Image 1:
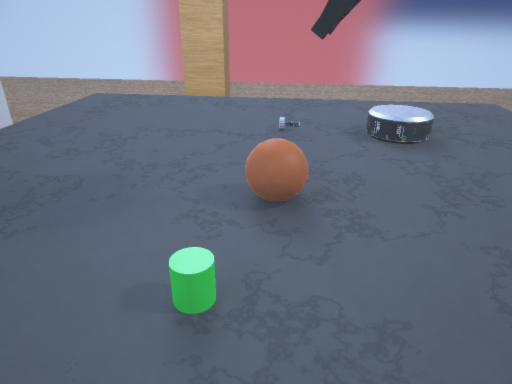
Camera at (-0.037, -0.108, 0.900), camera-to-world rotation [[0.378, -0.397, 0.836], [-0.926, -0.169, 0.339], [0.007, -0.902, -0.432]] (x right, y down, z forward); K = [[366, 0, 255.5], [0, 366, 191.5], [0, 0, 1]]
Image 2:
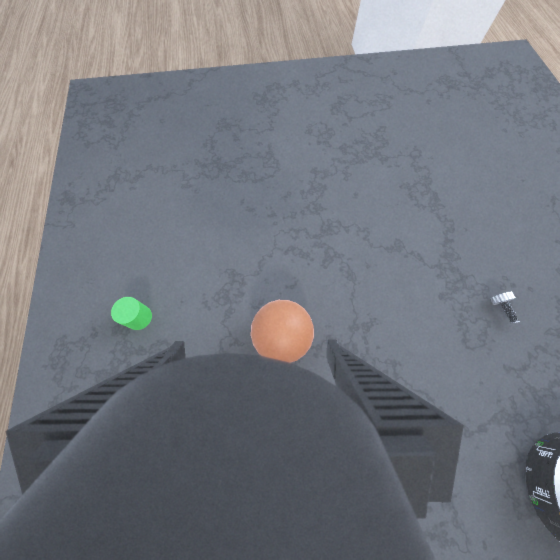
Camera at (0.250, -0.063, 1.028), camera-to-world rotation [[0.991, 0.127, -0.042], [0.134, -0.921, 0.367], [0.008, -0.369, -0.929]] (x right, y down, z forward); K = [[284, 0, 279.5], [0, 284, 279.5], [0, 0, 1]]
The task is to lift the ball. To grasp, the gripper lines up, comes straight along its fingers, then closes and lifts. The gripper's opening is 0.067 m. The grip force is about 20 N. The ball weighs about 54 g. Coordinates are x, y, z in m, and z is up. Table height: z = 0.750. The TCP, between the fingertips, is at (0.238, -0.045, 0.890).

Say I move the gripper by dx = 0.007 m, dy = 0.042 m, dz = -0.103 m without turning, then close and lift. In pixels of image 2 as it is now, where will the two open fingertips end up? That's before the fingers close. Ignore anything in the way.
(241, 318) and (319, 317)

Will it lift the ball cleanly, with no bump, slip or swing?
Yes
